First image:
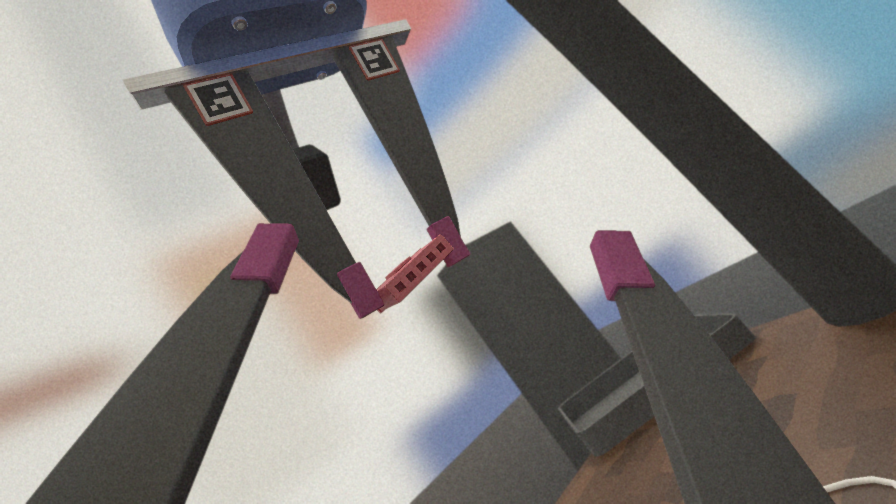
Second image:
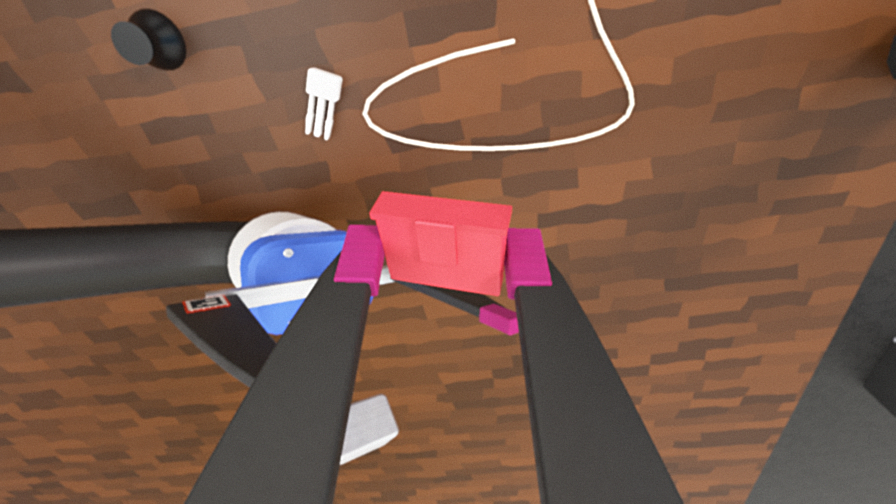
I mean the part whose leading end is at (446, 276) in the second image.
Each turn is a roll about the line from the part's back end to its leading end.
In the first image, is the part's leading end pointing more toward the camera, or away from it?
Toward

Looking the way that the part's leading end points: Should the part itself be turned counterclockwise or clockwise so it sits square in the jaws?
Counterclockwise

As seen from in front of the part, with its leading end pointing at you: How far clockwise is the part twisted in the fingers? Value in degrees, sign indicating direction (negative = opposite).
-13
